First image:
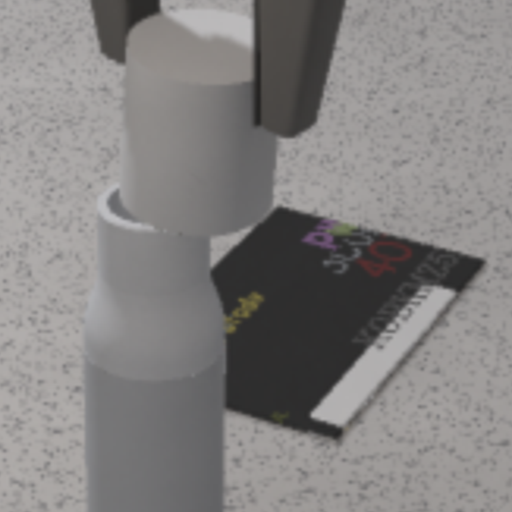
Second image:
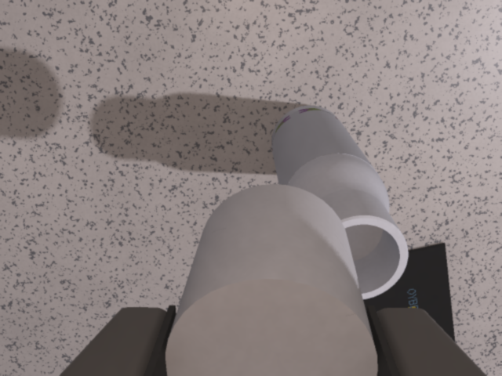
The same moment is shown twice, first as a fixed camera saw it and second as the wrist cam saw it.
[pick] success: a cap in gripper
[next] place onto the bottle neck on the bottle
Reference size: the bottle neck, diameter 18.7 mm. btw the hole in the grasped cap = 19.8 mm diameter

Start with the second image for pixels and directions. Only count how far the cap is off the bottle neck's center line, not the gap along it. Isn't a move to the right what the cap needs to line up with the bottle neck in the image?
Yes

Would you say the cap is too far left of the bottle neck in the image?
Yes

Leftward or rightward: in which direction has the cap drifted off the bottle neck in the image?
Leftward

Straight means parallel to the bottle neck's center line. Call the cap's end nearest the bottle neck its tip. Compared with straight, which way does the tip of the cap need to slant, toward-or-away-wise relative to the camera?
Toward the camera

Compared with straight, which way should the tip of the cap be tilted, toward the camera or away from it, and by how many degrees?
Toward the camera, 2°

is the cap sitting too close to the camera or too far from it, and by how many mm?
too close to the camera, 13.2 mm

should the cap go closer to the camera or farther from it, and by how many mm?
farther from the camera, 13.2 mm

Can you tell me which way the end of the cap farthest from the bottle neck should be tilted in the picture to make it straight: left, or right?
Right

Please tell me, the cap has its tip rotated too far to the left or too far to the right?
Too far to the right.

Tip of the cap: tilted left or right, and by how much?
Right by 5°
